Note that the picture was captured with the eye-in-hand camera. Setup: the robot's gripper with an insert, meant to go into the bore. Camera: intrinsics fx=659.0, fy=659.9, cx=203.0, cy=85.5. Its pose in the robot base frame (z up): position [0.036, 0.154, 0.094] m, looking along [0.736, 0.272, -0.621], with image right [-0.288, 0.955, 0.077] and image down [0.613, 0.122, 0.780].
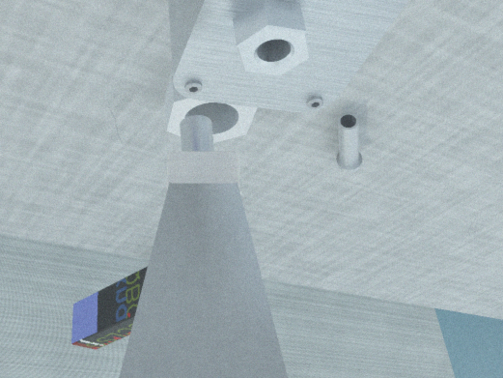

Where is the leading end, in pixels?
[195, 124]
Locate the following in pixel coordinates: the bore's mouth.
[274, 53]
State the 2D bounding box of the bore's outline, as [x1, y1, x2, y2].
[257, 41, 291, 64]
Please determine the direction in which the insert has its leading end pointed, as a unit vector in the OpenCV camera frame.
[-0.08, -0.80, 0.59]
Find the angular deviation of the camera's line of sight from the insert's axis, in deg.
57
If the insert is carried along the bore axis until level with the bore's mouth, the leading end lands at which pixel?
[193, 95]
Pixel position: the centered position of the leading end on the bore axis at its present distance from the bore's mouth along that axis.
[279, 81]
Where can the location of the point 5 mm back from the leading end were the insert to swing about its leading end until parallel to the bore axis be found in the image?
[197, 143]
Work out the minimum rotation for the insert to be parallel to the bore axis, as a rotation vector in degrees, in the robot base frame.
[1, -2, 0]
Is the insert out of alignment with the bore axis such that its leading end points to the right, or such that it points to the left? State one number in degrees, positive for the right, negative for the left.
0
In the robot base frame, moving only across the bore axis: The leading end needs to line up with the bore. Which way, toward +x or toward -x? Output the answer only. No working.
-x
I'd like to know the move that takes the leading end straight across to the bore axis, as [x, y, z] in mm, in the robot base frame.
[-17.5, 12.8, 0.0]
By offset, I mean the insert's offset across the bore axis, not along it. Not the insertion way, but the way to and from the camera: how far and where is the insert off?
10.9 mm too far from the camera
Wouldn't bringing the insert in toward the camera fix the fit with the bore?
Yes
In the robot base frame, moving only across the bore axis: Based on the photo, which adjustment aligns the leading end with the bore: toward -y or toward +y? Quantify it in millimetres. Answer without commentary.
12.8 mm +y
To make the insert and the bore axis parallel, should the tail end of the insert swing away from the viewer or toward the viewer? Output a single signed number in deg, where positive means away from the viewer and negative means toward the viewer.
-2
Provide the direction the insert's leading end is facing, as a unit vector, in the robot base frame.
[-0.03, -0.01, -1.00]
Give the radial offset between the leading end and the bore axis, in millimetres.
21.7
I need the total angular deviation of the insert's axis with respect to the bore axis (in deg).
2
